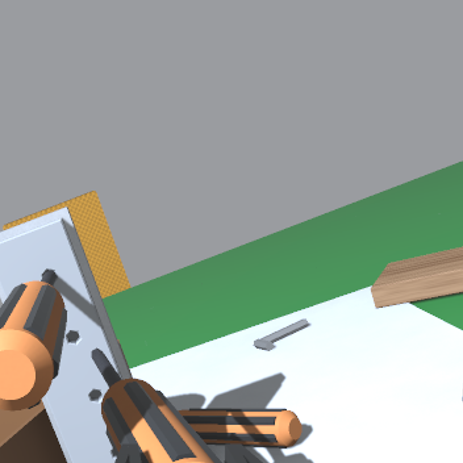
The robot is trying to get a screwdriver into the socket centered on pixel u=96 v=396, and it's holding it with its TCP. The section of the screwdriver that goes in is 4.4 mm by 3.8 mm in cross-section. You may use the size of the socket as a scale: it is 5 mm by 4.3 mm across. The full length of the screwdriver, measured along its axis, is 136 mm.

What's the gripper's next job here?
Swing the screwdriver's tail end 6.7° to the left and 2.3° further from the camera, pivoting on its tip. Twist it 20.5° anticlockwise, as seen from its tail end. Shift the screwdriver 0.6 mm to the left and 18.1 mm further from the camera. Then guide it straight in.
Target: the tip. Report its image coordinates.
(96, 353)
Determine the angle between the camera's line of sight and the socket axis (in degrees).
16.9
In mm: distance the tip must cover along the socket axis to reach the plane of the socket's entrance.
9.1 mm
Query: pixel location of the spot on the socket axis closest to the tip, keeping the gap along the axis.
(96, 403)
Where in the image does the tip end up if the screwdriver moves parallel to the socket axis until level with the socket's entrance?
(96, 348)
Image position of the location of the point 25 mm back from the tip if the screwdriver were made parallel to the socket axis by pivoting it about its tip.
(97, 372)
